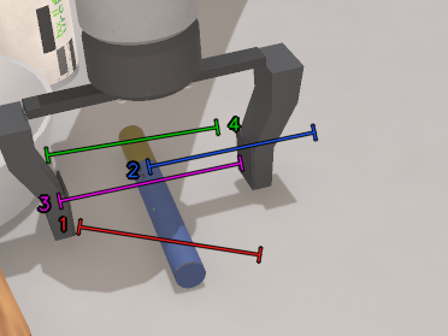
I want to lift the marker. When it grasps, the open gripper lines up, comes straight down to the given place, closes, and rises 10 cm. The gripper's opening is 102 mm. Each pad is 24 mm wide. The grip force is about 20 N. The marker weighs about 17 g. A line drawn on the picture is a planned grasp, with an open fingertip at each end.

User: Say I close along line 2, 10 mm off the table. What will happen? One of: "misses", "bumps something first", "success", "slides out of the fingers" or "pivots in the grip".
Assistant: bumps something first
